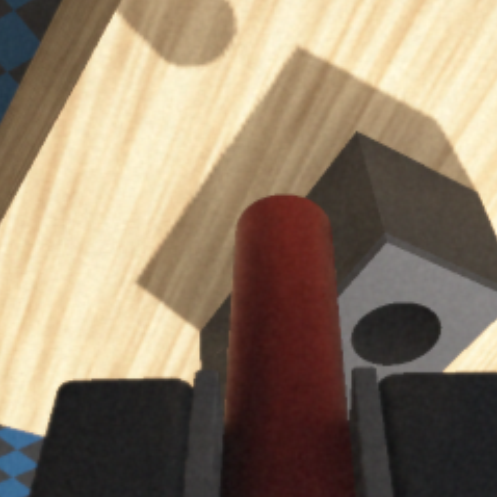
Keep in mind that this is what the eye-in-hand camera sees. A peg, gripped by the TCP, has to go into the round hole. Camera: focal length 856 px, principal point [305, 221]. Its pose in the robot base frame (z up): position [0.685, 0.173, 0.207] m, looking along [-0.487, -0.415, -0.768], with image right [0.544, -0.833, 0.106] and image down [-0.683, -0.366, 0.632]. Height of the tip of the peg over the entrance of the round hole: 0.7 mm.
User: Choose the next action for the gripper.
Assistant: Tilt the peg's rear end 4° right and 4° away from the camera, pivoting on its tip. Shift the peg 12.6 mm right and 24.5 mm away from the camera. Then slide it straight in.
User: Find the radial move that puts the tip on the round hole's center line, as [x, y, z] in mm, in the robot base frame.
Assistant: [-9.3, -25.9, 0.0]
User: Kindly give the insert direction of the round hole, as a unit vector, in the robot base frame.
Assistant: [0.00, 0.00, -1.00]
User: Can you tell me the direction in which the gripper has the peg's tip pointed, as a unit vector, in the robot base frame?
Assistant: [0.00, -0.09, -1.00]
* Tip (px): [283, 233]
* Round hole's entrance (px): [396, 334]
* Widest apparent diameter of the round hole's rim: 91 px
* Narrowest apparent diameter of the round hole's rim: 61 px
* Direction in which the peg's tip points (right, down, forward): [-0.03, -0.59, 0.80]
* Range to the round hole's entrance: 13.0 cm
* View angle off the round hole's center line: 48°
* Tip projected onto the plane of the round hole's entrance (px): [283, 230]
